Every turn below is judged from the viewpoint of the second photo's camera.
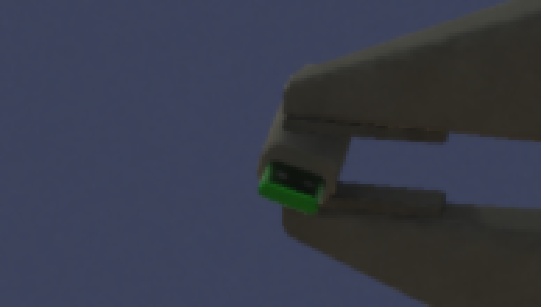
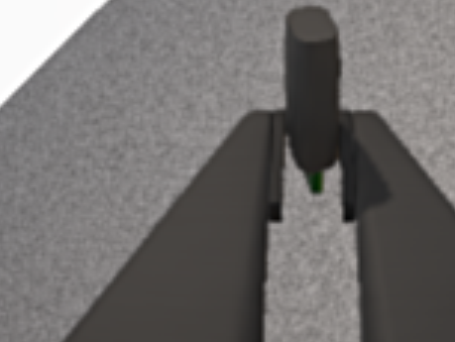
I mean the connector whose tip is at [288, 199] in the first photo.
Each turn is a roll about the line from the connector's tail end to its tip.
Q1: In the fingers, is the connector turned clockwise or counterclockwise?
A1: Counterclockwise
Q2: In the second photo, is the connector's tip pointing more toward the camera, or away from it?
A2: Away
